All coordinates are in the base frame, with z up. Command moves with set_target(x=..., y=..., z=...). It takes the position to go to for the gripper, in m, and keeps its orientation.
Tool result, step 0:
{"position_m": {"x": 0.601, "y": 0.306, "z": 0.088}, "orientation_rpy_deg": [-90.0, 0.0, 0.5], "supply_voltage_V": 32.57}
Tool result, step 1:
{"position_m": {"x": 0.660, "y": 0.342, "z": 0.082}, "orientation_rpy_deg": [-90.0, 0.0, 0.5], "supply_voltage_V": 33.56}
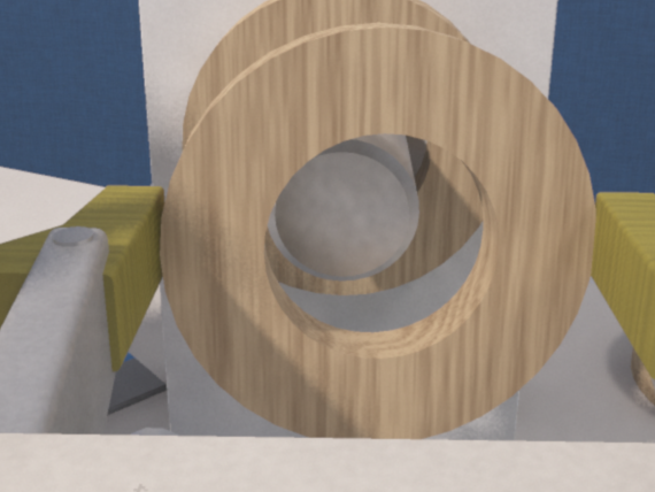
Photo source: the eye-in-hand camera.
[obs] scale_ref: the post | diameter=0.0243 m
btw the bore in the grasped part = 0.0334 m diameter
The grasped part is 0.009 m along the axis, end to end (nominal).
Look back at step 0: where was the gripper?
{"x": 0.601, "y": 0.306, "z": 0.088}

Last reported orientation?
[-90.0, 0.0, 0.5]
